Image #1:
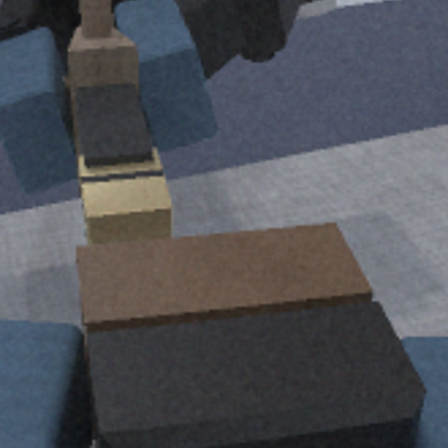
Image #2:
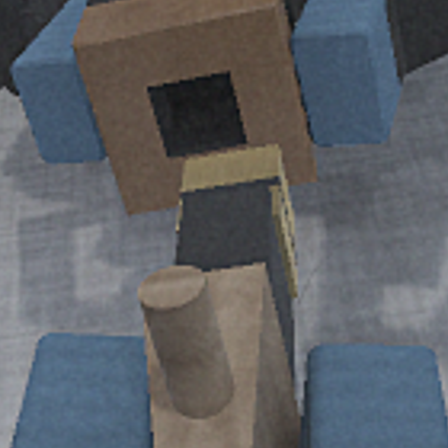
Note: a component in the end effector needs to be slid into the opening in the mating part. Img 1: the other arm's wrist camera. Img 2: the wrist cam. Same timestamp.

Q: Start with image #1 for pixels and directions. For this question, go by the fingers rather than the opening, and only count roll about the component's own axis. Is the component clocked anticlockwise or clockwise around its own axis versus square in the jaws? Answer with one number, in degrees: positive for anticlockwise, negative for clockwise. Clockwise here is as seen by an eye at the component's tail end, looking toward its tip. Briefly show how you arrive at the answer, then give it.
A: Across its tip, its midline runs from (91, 250) to (171, 242)
Square in the fingers, that would run from (93, 258) to (170, 234)
So it's rolled about 13° anticlockwise
Answer: 13

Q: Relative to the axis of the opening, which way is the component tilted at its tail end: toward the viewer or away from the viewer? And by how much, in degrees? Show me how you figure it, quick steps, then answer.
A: Tip at (131, 246)
50 mm back along its center line: (95, 63)
If it were straight, that would be at (95, 65)
The difference has a component of 2.6 px toward the viewer
At about 5.93 px/mm, that's 2.6 / 5.93 = 0.4 mm
Its tail end leans asin(0.4 / 50) = 0° that way
Answer: 0°

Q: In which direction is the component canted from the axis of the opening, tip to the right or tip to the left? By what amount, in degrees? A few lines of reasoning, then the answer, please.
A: Tip at (131, 246)
50 mm back along its center line: (95, 63)
If it were straight, that would be at (95, 65)
The difference has a component of 0.6 px to the right
At about 6.47 px/mm, that's 0.6 / 6.47 = 0.1 mm
Its tail end leans asin(0.1 / 50) = 0° that way
Answer: 0°

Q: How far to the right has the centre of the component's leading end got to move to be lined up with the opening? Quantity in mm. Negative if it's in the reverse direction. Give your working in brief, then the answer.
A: Tip at (131, 246), opening at (206, 334)
Gap along the axis ≈ 16.5 mm
Pushed straight in, it lands at (152, 344)
Its miss has a component of 54.8 px to the left
Scale that way ≈ 10.63 px/mm
Offset = 54.8 / 10.63 = 5.2 mm
Answer: 5.2

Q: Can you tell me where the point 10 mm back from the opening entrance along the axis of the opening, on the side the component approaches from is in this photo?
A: (188, 272)

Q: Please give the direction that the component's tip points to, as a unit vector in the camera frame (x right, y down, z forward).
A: [0.21, 0.52, -0.83]

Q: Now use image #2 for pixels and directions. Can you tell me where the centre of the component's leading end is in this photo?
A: (240, 189)

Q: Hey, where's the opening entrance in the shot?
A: (197, 116)

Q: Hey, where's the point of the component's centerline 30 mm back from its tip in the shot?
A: (233, 394)

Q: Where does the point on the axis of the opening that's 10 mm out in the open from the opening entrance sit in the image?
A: (192, 161)

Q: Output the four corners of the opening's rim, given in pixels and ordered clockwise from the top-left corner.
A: (146, 87), (229, 70), (248, 144), (167, 159)

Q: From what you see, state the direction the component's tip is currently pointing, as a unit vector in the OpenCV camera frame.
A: [0.03, -0.50, 0.87]

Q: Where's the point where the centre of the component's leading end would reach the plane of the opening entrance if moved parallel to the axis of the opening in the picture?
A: (243, 111)

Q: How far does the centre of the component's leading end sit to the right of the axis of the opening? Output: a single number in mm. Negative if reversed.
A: 5.1

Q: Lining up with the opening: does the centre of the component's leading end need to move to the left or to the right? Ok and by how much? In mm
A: left, 5.1 mm

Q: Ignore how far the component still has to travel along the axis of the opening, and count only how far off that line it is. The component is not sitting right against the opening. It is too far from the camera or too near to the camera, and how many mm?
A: Too near to the camera, by 1.0 mm.

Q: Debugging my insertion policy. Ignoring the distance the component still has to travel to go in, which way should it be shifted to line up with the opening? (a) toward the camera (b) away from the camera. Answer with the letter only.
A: b

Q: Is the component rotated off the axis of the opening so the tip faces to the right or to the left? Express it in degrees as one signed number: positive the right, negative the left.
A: 0
